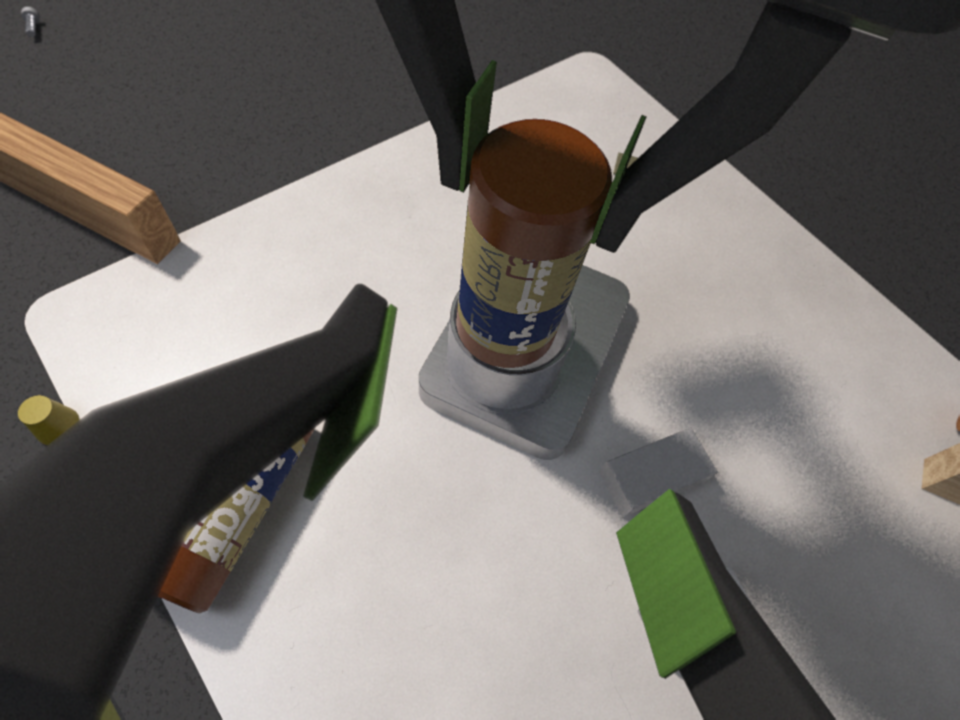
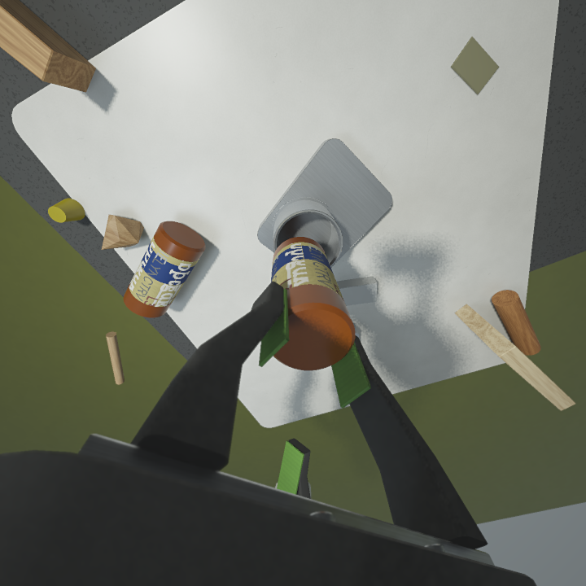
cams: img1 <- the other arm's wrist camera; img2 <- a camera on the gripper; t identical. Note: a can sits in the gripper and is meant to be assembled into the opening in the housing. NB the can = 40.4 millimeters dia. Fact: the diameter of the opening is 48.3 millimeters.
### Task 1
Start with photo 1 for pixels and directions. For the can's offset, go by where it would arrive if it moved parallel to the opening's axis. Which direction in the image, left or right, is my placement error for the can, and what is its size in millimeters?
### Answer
Left, 2 mm

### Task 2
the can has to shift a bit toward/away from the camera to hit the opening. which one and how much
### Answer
away, 11 mm

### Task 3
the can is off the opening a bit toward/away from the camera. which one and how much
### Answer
toward, 11 mm

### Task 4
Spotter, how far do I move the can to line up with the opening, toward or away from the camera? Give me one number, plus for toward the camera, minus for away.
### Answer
-11 mm
